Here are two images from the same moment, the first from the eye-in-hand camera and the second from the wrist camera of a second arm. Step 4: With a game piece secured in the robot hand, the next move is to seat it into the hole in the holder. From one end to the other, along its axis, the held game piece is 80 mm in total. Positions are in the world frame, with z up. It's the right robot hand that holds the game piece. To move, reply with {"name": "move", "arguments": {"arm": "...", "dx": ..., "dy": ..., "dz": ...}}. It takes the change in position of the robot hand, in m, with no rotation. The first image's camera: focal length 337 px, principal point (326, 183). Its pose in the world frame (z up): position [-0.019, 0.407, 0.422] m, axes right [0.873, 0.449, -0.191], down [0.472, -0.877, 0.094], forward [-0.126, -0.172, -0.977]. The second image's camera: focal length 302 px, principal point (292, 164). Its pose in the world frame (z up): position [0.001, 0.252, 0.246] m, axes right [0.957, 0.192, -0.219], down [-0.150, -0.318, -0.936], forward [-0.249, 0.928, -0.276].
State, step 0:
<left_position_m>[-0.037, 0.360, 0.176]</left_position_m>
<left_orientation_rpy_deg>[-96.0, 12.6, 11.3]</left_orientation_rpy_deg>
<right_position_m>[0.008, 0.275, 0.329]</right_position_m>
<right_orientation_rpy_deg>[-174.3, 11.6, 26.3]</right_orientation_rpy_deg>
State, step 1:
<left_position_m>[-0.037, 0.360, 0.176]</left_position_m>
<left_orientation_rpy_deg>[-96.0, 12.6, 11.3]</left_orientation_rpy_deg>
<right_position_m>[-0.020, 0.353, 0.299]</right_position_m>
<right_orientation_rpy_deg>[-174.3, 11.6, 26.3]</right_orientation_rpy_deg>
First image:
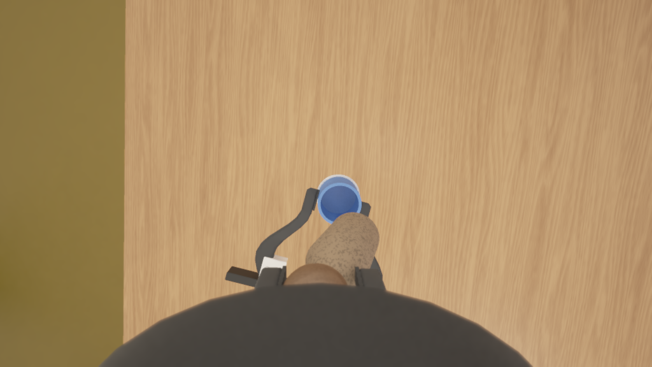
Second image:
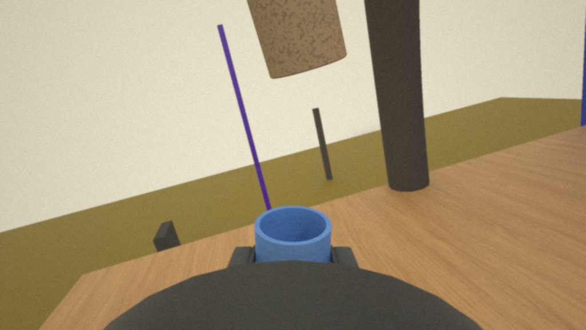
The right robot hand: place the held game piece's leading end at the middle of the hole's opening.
{"name": "move", "arguments": {"arm": "right", "dx": -0.018, "dy": -0.001, "dz": -0.057}}
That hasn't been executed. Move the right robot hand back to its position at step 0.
{"name": "move", "arguments": {"arm": "right", "dx": 0.028, "dy": -0.078, "dz": 0.030}}
